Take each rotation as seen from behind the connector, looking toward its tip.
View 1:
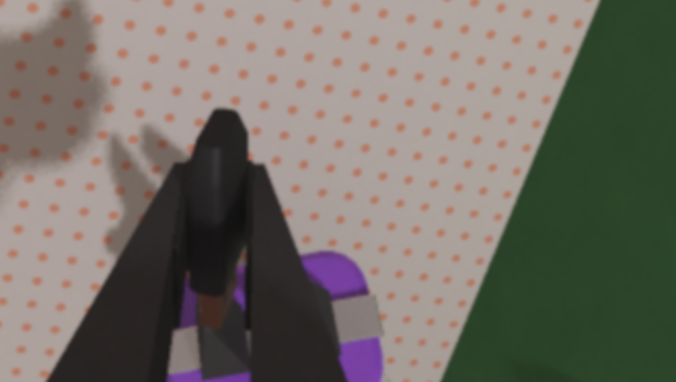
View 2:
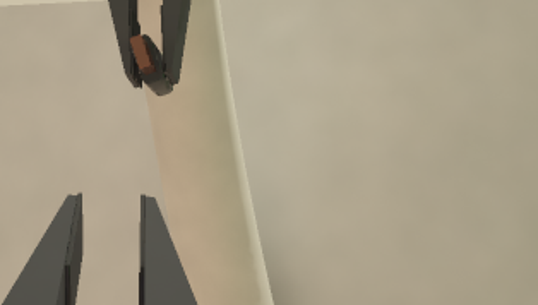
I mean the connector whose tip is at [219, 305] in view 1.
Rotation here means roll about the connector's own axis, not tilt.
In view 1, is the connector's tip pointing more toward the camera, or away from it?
away
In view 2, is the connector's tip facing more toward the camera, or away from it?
toward
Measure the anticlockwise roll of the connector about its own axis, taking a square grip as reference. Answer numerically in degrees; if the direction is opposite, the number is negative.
-15.3
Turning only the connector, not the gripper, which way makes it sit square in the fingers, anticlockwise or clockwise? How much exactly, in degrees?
anticlockwise, 15.3°
